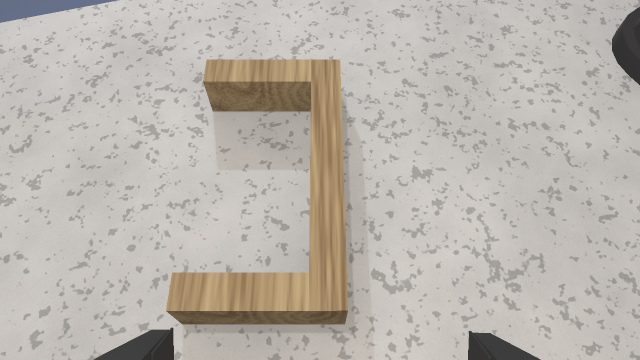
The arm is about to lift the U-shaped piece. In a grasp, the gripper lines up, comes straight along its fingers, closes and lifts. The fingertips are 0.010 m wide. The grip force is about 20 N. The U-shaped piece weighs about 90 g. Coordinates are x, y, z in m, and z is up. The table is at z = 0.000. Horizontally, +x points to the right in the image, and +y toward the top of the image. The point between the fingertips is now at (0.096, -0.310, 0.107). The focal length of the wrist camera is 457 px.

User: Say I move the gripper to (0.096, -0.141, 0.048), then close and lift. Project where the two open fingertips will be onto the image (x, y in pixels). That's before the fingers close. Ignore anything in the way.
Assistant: (250, 55) and (393, 56)

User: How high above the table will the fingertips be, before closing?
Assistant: 0.048 m

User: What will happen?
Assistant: The fingers miss it, and close on air.

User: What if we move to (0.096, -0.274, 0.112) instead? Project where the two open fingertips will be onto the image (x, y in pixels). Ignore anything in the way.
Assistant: (187, 218) and (453, 221)
